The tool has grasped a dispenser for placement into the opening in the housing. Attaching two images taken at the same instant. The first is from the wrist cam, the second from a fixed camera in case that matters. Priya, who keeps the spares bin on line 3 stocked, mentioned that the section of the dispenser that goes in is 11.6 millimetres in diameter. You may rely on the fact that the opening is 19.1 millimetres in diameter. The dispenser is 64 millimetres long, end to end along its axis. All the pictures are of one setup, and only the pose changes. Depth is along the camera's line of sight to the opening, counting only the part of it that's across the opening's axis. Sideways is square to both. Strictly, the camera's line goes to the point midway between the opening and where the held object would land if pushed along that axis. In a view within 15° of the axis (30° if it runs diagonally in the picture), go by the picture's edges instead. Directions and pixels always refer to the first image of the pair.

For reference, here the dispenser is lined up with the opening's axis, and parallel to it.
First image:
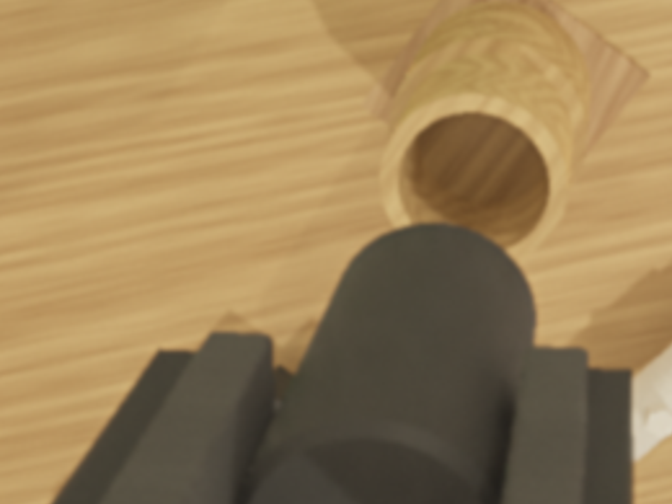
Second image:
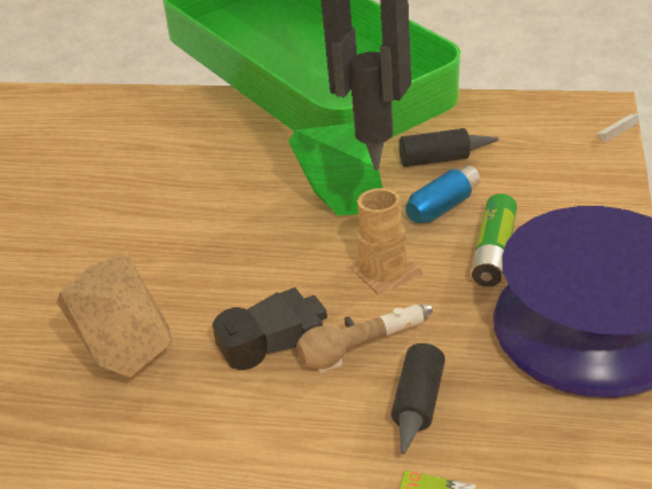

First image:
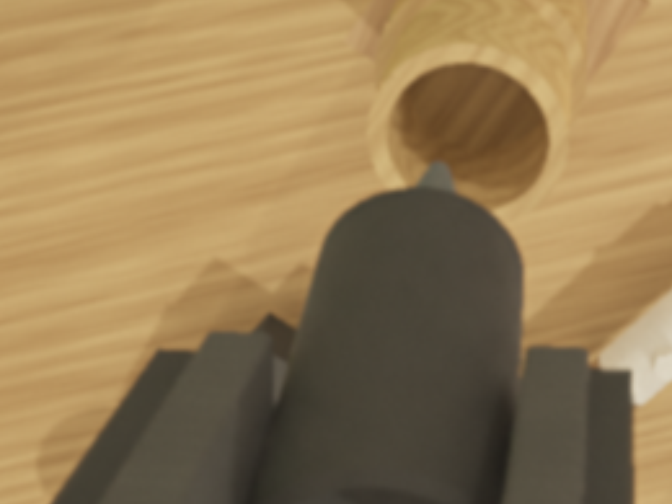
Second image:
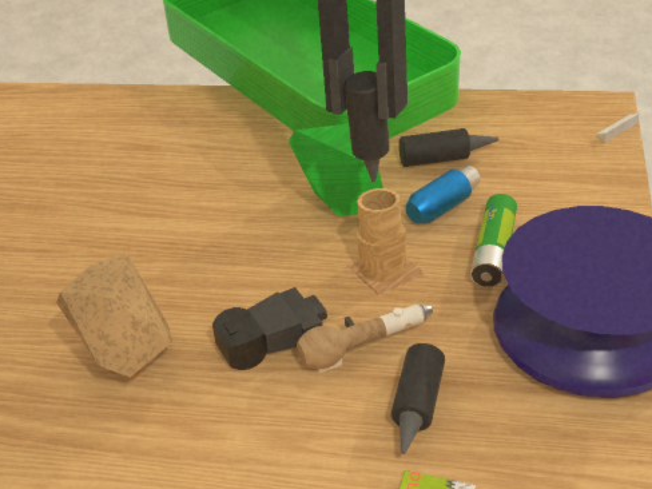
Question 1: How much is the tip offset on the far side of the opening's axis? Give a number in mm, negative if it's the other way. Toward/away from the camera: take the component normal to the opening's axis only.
-0.1

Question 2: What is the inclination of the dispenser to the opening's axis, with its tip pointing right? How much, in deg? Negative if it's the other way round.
-2

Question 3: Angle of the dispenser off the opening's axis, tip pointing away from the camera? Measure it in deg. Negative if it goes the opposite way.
-5

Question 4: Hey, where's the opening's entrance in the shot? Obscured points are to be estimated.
x=468, y=139

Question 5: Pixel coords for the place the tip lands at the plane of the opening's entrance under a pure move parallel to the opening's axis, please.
x=447, y=133

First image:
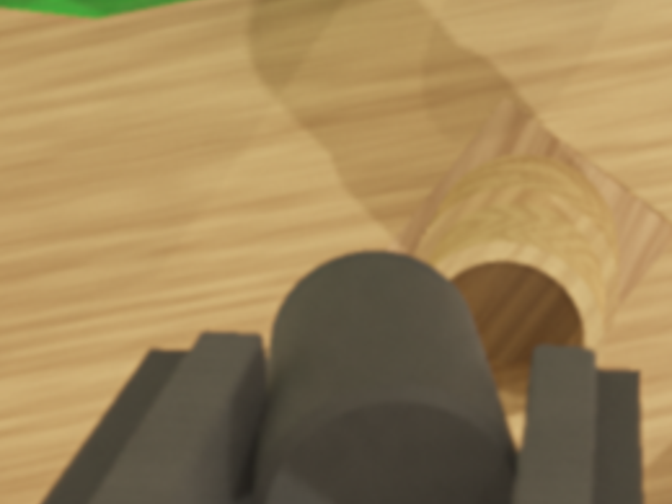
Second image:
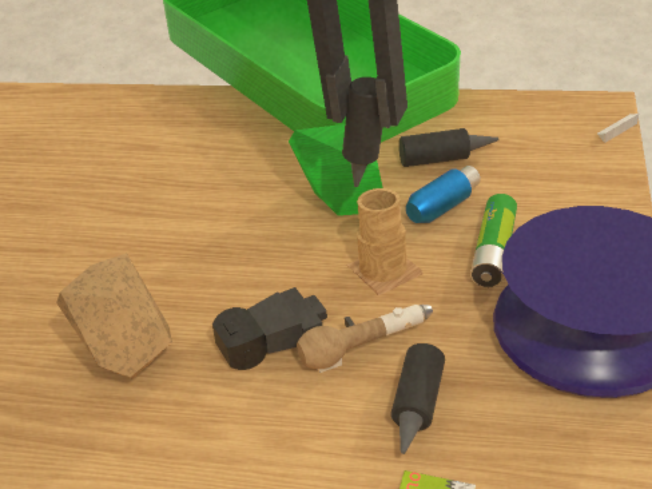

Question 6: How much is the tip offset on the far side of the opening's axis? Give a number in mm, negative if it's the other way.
-0.6

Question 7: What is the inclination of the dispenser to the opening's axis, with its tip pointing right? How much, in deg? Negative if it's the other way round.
-10

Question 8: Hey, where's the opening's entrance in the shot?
x=503, y=339

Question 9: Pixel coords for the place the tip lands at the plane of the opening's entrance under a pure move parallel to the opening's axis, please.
x=371, y=283

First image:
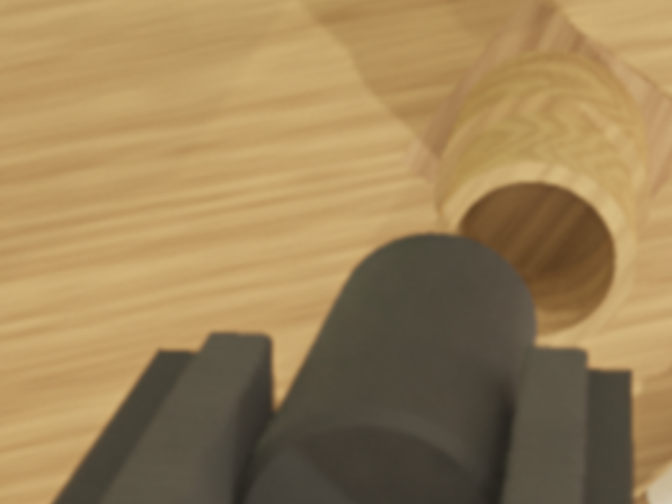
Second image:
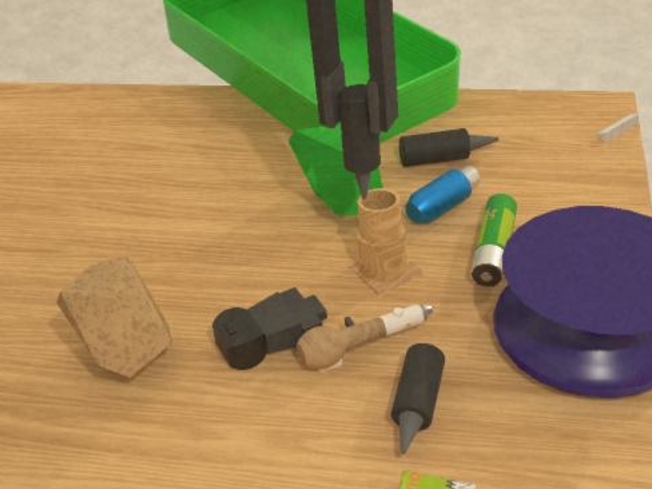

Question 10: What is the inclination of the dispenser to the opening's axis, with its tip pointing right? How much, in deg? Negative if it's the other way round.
0

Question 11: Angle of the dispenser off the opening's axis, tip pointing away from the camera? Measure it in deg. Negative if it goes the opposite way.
2

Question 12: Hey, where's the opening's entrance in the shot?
x=533, y=260

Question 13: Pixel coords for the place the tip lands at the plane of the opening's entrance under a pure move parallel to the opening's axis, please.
x=458, y=257
